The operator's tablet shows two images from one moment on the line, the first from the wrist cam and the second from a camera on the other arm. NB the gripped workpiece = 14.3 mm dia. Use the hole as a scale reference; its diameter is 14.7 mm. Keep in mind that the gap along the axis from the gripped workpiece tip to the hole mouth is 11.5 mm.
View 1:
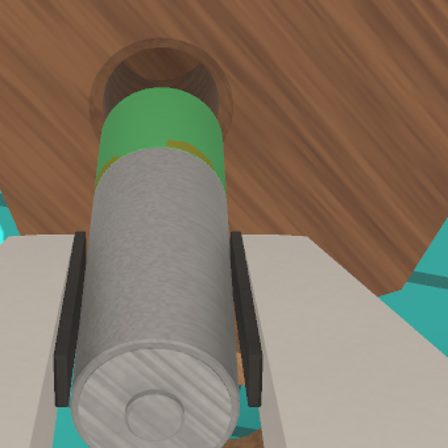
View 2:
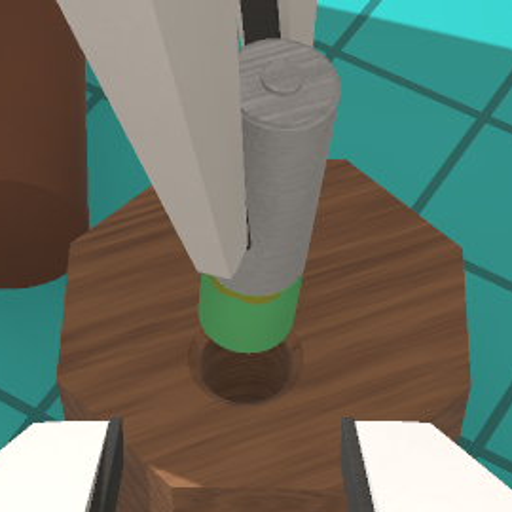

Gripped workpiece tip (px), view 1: [161, 142]
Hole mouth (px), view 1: [161, 108]
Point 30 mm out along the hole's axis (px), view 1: [160, 204]
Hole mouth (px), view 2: [245, 357]
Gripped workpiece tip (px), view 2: [245, 313]
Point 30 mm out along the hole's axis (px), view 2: [243, 234]
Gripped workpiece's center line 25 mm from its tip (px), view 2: [261, 210]
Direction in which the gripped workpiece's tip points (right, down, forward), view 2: [-0.08, 0.46, 0.89]
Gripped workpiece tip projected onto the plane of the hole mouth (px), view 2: [246, 357]
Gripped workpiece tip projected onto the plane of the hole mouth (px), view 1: [161, 109]
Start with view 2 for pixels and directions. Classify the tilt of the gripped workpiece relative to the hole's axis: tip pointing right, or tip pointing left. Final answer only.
Left
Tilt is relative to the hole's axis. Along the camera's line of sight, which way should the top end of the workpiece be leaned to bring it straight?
Away from the camera
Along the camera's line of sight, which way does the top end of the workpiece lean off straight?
Toward the camera
